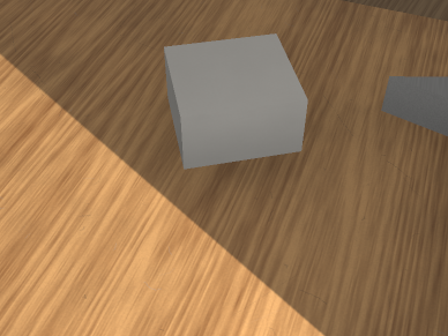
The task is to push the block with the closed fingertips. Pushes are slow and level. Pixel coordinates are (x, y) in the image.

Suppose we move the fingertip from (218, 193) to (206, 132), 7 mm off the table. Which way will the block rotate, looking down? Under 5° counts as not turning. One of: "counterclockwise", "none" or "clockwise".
clockwise

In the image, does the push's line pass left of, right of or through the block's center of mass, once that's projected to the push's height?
Left of it

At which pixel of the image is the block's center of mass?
(232, 98)

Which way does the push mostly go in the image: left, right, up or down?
up
